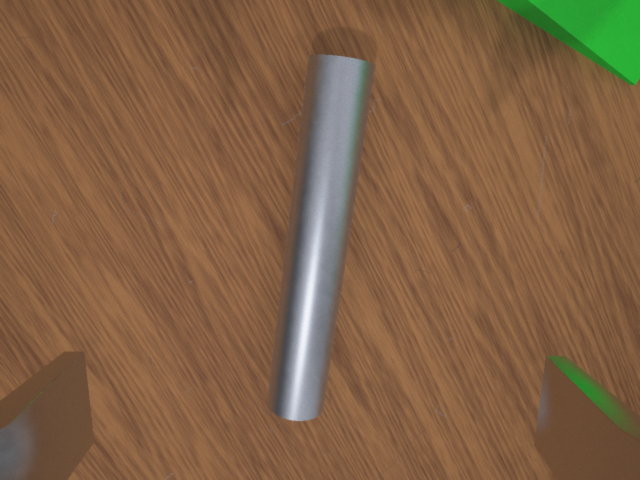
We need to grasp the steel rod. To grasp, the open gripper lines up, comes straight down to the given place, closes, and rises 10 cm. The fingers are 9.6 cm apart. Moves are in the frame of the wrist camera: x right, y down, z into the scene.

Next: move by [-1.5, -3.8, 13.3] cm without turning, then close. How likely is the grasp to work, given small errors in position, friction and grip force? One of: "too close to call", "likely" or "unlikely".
likely

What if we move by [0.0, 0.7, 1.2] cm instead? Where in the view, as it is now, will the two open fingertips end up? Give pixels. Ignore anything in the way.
[114, 411] and [516, 414]

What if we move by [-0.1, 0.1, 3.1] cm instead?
[138, 365] and [483, 368]
